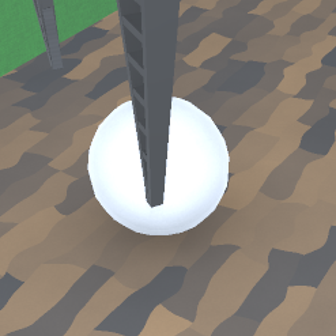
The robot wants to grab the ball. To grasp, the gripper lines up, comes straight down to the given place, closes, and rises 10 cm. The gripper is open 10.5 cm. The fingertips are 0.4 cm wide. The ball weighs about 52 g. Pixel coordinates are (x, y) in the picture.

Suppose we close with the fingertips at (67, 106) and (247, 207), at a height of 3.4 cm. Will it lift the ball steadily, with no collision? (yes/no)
yes
